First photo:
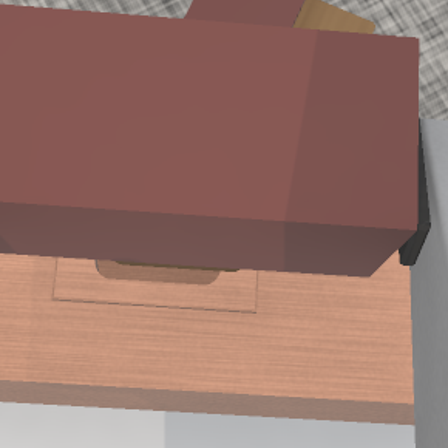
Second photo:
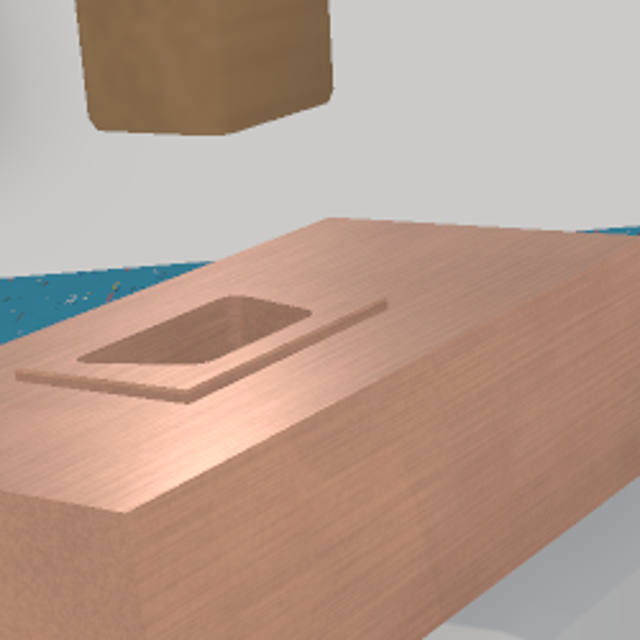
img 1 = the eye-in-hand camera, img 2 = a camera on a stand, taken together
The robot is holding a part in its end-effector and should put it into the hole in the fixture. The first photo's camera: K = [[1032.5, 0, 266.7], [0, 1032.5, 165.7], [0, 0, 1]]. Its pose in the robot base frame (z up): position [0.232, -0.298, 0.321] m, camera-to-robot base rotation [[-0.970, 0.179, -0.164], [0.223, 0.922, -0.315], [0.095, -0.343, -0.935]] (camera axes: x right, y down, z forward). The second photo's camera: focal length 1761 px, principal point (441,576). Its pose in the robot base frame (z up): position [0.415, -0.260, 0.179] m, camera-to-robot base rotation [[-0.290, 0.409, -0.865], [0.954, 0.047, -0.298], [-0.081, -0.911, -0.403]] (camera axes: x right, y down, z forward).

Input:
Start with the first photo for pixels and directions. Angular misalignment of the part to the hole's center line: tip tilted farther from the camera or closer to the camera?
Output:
Farther

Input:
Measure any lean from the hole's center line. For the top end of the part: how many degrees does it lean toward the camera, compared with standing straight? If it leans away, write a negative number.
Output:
+4°

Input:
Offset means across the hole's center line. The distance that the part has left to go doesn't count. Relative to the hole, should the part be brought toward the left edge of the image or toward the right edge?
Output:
It should be brought toward the left edge.

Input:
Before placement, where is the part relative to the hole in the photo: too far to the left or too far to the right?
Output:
It's too far to the right.

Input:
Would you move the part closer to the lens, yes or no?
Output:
No

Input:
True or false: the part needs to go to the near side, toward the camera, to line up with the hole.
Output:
False

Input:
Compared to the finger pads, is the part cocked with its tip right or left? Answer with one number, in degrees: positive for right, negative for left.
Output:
1
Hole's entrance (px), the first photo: (160,238)
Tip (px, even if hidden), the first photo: (181,220)
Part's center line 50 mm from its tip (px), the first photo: (182,132)
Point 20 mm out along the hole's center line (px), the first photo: (160,208)
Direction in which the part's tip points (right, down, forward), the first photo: [-0.08, 0.28, 0.96]
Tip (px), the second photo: (225,111)
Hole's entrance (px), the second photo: (207,331)
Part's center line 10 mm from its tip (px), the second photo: (218,24)
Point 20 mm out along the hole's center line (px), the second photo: (184,169)
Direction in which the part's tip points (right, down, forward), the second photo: [0.03, 0.90, 0.45]
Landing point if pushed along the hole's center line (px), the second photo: (252,325)
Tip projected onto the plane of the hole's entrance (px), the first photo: (179,259)

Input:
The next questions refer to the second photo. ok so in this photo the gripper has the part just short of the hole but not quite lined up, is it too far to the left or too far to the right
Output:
too far to the right

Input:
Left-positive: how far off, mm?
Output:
-5.6 mm

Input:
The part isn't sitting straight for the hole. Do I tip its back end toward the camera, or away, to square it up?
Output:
Away

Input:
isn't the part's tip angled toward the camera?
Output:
no
